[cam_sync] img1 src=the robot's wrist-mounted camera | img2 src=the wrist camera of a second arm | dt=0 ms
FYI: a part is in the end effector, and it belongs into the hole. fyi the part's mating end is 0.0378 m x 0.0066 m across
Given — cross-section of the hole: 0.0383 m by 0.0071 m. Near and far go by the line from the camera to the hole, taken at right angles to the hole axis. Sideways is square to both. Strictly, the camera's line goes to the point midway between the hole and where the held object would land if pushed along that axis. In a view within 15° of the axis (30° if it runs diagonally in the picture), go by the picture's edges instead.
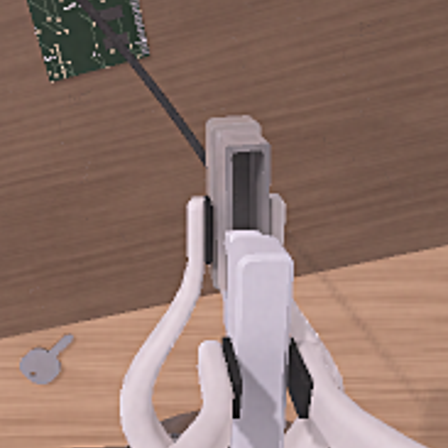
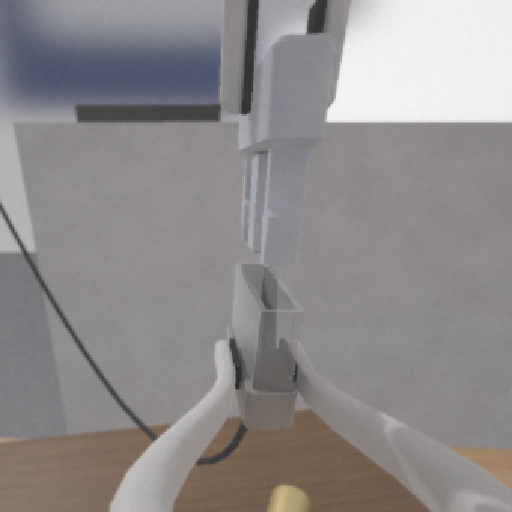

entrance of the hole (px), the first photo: (247, 235)
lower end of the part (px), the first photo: (238, 304)
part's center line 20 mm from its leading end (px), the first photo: (250, 339)
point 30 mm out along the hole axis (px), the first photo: (270, 283)
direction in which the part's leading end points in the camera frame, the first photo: [0.02, -0.40, 0.91]
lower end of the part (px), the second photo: (264, 250)
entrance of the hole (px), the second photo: (264, 282)
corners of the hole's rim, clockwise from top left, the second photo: (241, 263), (263, 263), (297, 309), (266, 309)
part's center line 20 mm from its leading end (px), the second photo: (271, 151)
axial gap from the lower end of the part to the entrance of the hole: 11.8 mm
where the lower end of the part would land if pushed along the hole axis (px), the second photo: (259, 298)
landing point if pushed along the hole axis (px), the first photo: (231, 285)

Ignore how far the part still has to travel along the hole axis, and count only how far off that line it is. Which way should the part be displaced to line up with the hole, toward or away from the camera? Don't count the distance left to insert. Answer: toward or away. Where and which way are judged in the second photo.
away

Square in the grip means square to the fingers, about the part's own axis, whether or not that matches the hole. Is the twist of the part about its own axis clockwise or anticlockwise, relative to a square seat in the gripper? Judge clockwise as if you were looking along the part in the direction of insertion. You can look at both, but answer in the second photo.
anticlockwise

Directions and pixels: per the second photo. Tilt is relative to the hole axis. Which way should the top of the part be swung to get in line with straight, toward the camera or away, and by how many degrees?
Toward the camera, 4°

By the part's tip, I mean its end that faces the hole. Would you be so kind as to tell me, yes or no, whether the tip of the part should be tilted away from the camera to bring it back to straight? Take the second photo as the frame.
Yes

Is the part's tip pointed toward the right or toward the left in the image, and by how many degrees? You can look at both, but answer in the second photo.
Toward the right, 2°
